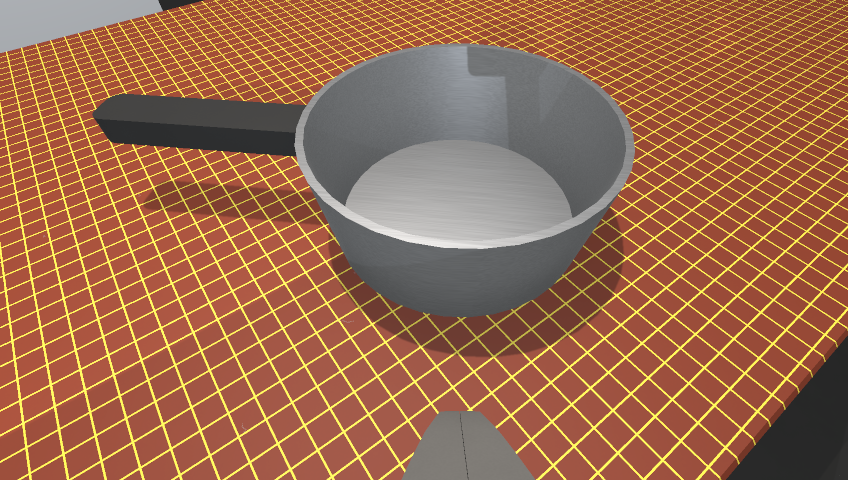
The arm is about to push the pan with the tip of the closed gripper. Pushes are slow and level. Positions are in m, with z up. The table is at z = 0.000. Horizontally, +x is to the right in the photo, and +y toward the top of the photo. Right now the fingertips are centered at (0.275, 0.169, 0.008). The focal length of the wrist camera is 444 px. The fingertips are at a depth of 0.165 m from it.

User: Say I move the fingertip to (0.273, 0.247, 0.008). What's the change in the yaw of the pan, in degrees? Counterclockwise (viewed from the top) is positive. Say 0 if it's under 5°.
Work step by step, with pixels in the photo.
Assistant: The push goes from (459, 415) to (446, 251).
In the photo, it goes mostly up.
The center of mass is at (445, 183). Projected to the push's height, it's at (445, 203).
The push's line passes through the center of mass.
Pushing up, through the center of mass, slides it with almost no turn.
Answer: 0

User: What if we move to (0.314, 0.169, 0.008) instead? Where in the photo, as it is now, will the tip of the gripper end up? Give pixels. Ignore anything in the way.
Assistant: (565, 414)
